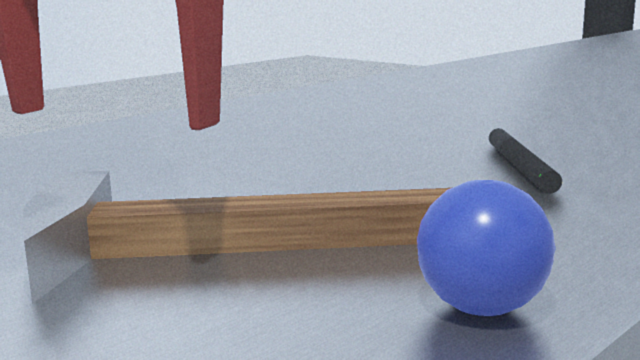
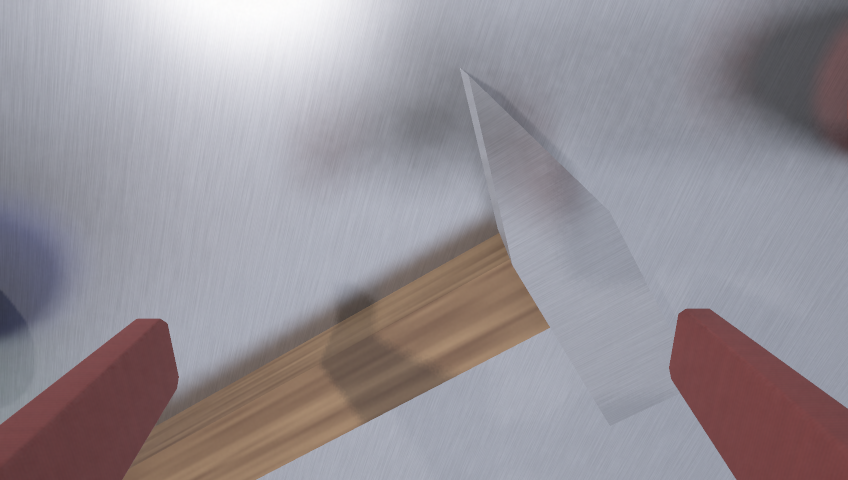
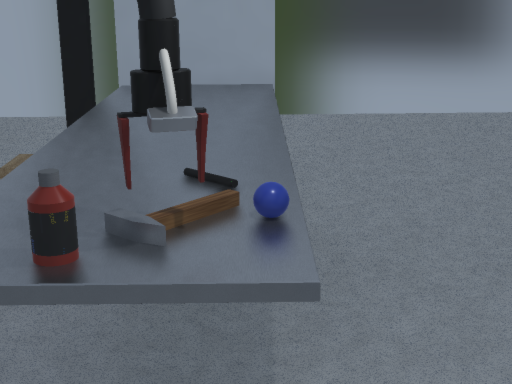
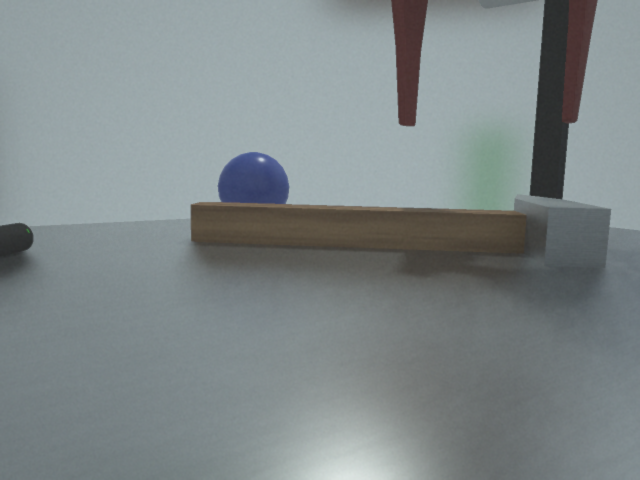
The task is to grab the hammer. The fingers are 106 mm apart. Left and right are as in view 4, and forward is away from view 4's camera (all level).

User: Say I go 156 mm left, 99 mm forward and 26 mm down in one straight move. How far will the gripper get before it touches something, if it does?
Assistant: All the way
